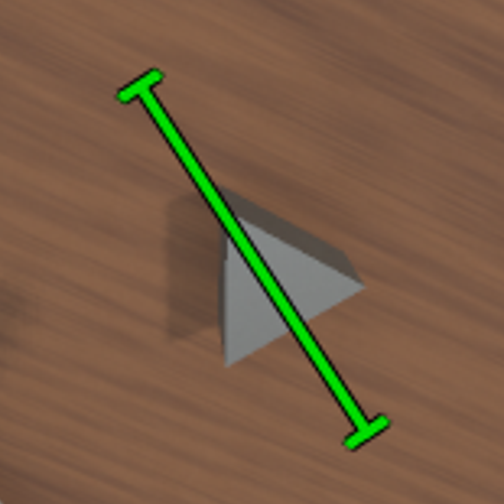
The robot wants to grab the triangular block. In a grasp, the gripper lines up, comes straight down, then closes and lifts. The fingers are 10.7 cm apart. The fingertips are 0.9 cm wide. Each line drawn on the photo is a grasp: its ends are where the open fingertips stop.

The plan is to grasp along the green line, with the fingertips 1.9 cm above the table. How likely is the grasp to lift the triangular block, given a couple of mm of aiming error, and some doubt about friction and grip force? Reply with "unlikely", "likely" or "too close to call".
likely
